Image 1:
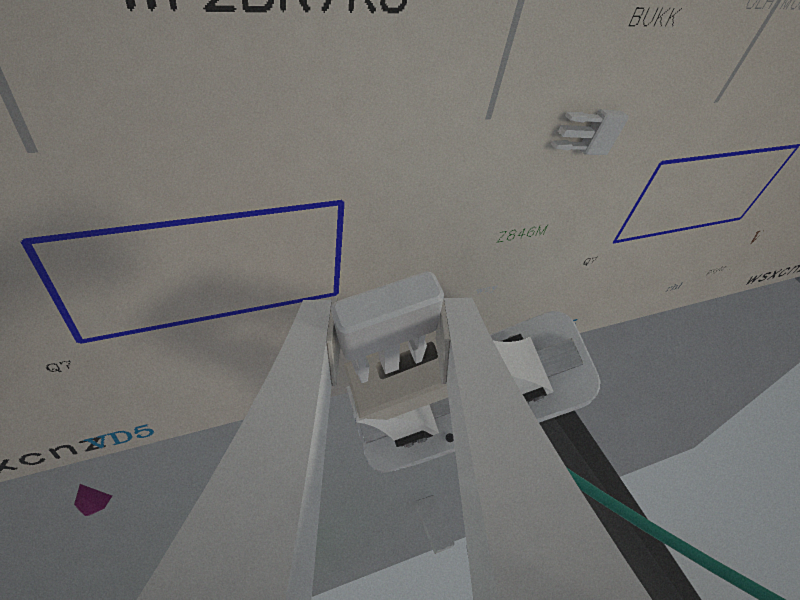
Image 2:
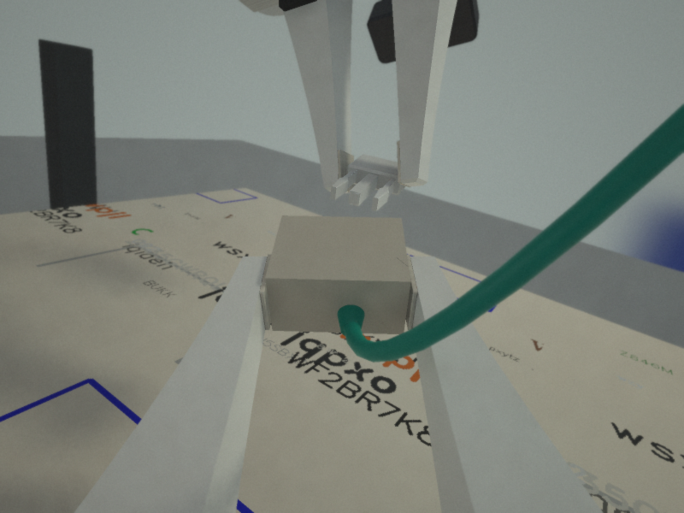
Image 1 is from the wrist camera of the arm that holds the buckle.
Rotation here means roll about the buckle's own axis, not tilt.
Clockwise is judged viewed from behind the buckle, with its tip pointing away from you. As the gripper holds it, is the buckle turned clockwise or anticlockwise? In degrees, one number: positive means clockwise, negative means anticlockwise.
-20
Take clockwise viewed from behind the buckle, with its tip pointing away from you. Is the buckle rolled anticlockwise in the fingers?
yes
